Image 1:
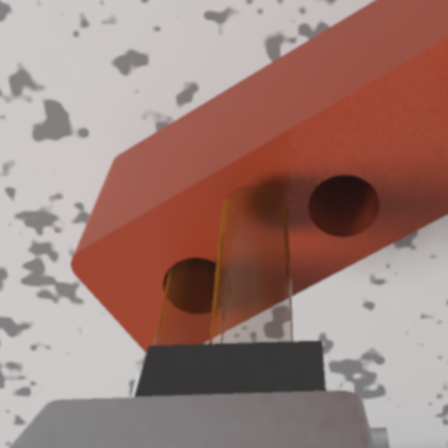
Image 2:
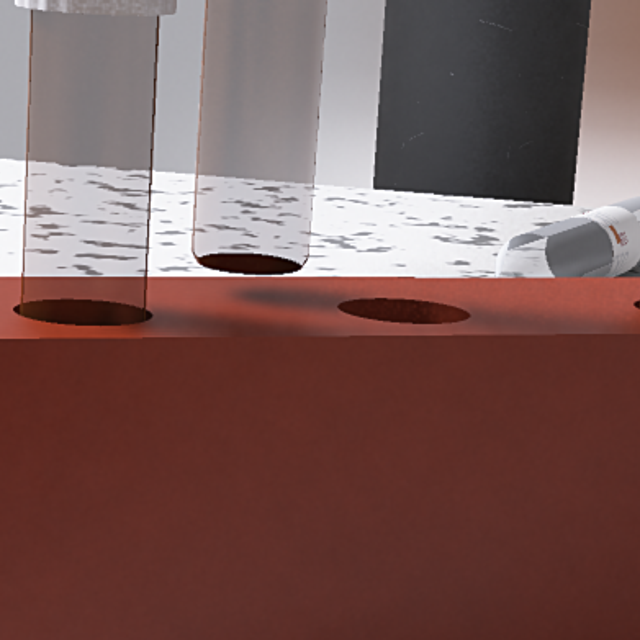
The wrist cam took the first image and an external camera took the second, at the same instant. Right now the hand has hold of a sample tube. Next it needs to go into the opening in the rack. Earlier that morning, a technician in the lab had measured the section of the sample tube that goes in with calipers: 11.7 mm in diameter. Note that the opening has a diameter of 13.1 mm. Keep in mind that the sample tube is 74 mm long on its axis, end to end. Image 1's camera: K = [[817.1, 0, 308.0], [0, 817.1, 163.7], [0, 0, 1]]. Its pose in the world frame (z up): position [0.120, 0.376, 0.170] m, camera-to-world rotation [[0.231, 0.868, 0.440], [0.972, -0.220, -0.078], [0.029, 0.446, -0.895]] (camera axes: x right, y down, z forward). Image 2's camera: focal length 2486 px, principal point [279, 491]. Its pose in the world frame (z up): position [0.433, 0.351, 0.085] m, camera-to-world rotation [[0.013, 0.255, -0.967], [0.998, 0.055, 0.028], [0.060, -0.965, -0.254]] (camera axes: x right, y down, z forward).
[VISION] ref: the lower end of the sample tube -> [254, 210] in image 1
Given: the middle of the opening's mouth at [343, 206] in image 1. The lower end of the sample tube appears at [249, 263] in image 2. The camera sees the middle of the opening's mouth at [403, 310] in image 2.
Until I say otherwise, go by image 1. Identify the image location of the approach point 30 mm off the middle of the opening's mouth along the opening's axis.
[357, 305]

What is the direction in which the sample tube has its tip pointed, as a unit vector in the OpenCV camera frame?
[-0.04, -0.48, 0.88]

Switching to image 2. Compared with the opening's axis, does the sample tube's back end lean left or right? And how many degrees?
0 deg

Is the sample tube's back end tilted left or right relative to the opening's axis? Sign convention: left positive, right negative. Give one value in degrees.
0

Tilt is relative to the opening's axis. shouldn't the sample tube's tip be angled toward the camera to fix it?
yes

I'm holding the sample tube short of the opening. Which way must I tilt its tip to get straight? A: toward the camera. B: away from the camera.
A

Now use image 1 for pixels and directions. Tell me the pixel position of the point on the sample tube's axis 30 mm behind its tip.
[252, 319]

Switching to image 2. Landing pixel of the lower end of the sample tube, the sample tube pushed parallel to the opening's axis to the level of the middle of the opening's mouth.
[247, 293]

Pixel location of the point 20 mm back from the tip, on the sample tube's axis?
[262, 61]

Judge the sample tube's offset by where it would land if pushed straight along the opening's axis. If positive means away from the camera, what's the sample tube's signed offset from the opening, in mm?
+4.2 mm

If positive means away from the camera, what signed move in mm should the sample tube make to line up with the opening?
-4.2 mm

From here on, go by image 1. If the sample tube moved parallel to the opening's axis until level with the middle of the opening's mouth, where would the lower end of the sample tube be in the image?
[255, 202]

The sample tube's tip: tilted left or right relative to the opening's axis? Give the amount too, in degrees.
left, 1 deg

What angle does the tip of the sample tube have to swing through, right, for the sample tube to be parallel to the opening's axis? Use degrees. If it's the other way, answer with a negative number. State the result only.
1
